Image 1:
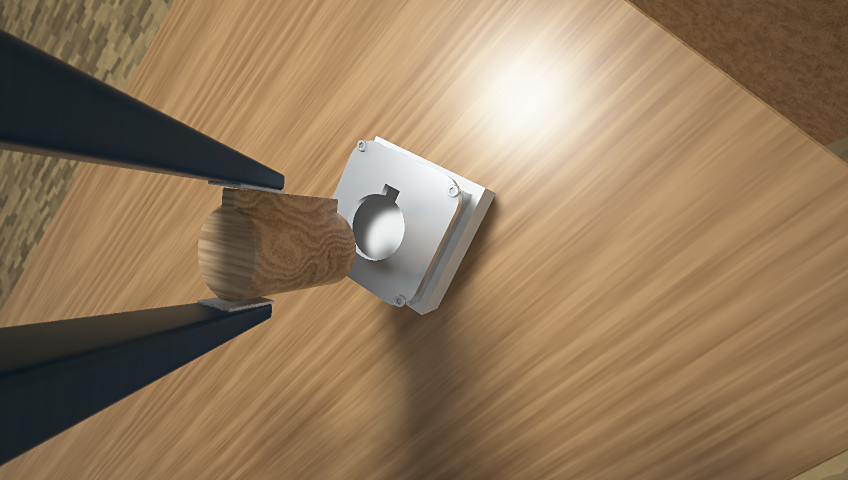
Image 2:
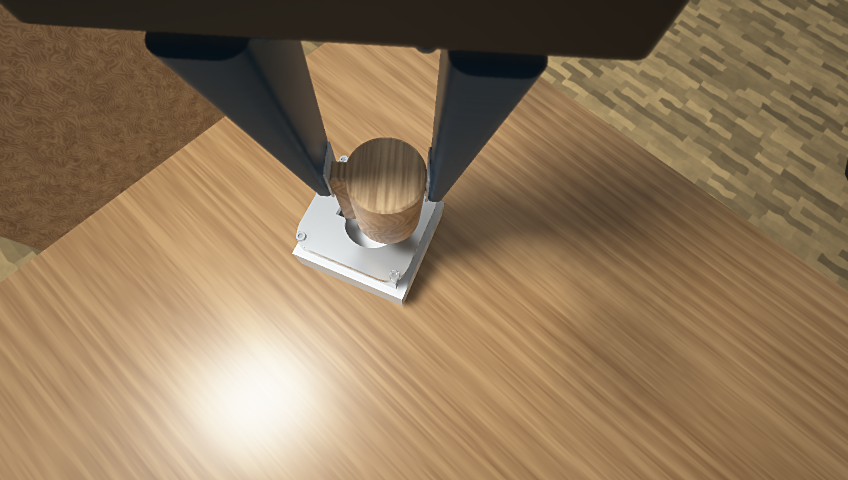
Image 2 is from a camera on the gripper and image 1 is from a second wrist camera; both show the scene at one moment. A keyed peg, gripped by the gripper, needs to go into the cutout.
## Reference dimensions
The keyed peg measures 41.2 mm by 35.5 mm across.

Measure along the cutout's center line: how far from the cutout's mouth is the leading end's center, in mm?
29 mm
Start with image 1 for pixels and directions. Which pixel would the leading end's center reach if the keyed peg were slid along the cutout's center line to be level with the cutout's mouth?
(361,246)
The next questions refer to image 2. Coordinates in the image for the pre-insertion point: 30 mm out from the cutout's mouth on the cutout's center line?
(368,200)
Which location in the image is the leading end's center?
(388,213)
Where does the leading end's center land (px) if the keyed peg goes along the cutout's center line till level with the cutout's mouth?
(390,232)
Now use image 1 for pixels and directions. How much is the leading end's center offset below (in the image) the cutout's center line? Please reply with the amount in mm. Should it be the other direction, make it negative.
11
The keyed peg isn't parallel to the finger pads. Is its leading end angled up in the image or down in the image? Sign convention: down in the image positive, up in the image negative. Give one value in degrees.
-2.0
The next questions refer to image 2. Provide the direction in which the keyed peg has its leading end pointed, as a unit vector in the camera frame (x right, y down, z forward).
[-0.07, 0.25, 0.97]
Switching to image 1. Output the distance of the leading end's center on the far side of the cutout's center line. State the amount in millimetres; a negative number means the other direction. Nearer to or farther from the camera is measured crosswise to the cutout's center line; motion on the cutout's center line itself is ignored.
8
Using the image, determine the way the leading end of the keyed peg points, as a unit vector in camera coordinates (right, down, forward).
[0.48, -0.03, 0.87]
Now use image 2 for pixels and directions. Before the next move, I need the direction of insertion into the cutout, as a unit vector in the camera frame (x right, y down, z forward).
[-0.04, 0.33, 0.94]
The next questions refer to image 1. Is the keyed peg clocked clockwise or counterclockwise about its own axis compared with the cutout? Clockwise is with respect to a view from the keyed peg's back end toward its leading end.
Counterclockwise
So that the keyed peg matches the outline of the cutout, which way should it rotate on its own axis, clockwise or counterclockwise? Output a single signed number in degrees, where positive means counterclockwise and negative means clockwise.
-20.3
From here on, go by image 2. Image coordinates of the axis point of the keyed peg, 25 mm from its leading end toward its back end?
(387,197)
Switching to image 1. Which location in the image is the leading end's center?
(328,247)
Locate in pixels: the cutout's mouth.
(374,227)
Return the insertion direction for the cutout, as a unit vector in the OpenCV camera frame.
[0.40, 0.00, 0.92]
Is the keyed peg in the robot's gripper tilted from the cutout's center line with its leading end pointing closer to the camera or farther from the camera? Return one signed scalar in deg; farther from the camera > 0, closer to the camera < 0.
-5.2
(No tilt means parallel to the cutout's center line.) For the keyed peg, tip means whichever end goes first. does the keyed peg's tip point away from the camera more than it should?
no
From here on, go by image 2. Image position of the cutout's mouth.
(372,221)
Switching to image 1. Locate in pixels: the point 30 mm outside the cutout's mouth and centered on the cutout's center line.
(341,225)
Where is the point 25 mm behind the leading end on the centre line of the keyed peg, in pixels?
(287,249)
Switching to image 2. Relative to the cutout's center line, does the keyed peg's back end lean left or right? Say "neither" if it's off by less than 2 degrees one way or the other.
neither
